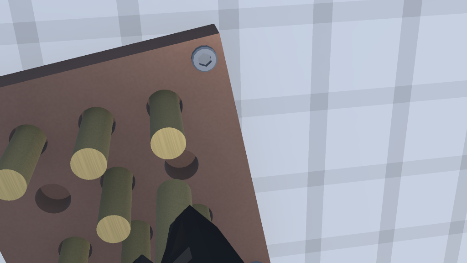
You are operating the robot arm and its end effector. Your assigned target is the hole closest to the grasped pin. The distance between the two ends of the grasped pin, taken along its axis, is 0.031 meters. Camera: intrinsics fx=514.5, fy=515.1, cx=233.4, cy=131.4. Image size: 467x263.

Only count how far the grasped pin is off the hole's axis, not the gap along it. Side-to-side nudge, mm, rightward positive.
3 mm
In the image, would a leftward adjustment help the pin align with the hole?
No
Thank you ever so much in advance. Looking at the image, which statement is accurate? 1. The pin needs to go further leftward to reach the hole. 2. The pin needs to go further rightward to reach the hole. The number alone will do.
2
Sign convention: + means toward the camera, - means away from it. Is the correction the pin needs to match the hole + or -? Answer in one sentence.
The correction is -.
